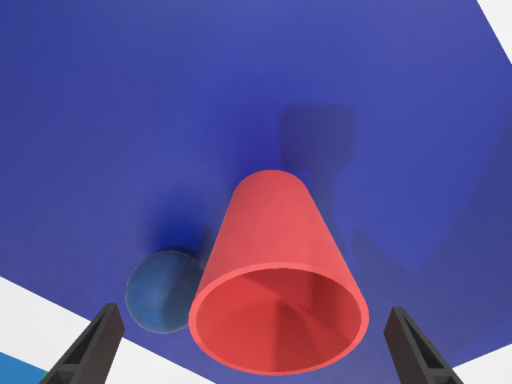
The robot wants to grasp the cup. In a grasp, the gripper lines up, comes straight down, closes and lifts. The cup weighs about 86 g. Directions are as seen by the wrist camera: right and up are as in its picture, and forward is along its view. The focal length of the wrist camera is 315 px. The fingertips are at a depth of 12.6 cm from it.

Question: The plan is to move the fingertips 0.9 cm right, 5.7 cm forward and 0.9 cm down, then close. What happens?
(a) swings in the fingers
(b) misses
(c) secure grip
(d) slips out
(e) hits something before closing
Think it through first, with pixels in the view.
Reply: Open fingertips: (178, 292) and (362, 295)
Their height above the table: 7.9 cm
Way in: clear.
The fingers overlap it by 2.8 cm from their tips.
Width at the pads: 8.5 cm
Once gripped, the pads press on it head-on.
Weight: about 86 g
Center of mass: (273, 249), 0.9 cm horizontally from the middle of where it's gripped
The pads can hold that.
Answer: c

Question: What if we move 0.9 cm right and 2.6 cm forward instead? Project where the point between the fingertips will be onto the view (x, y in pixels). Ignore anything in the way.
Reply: (272, 296)

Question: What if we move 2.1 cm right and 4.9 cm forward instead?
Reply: (293, 283)

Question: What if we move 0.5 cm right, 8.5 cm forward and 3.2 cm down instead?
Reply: (262, 315)
